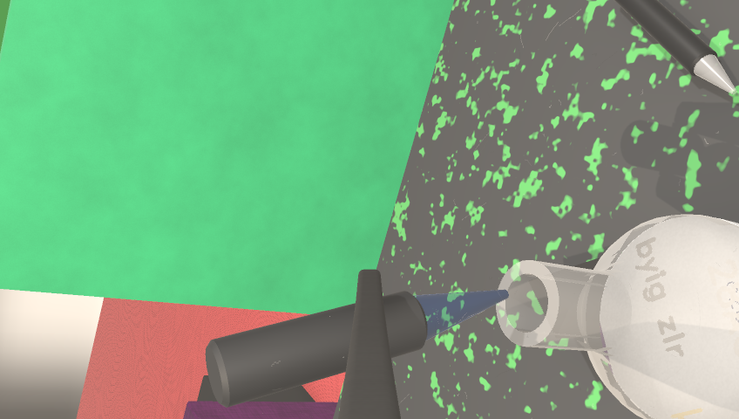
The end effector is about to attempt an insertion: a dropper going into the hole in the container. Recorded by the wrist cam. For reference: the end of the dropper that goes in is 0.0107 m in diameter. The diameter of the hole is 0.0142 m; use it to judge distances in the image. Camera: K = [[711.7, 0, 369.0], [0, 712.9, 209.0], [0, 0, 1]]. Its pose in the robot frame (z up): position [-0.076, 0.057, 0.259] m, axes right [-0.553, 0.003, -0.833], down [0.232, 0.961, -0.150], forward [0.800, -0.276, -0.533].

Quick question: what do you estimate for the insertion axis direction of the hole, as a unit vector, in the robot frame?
[0.00, 0.00, -1.00]

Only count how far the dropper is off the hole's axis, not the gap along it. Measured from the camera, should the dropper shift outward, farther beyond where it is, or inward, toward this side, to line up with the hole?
Outward

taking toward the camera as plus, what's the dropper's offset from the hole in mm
+1 mm

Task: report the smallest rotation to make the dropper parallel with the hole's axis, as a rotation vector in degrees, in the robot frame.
[16, -10, 0]

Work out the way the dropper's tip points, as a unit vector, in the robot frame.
[-0.18, -0.28, -0.94]

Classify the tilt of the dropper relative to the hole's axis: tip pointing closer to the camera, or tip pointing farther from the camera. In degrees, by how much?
7° closer

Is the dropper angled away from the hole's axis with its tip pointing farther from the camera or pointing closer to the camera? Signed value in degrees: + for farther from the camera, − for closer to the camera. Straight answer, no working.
-7

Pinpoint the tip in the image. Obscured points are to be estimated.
(505, 293)

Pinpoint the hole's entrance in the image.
(525, 302)

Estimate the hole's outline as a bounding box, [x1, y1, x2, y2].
[505, 273, 547, 332]

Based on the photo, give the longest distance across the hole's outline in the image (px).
59

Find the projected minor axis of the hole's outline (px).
43

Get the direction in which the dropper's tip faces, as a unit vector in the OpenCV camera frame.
[0.88, -0.17, 0.44]

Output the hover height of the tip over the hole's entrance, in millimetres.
8

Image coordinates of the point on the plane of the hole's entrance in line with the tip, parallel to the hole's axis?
(528, 296)
